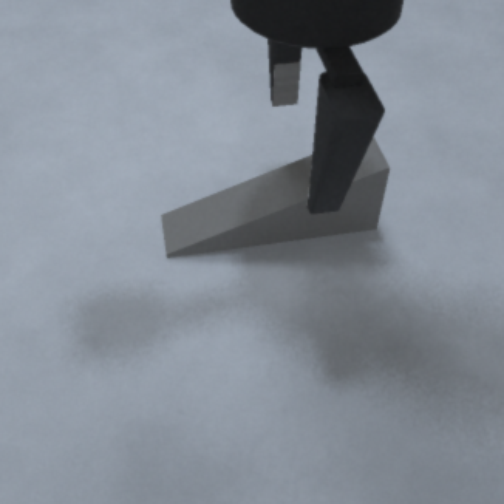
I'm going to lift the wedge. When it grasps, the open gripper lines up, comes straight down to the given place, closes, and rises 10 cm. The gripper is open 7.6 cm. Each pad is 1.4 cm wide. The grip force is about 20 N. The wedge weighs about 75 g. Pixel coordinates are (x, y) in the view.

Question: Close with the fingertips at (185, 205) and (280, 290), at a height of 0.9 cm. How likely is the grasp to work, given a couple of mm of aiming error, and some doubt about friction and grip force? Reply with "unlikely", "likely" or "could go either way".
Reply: unlikely
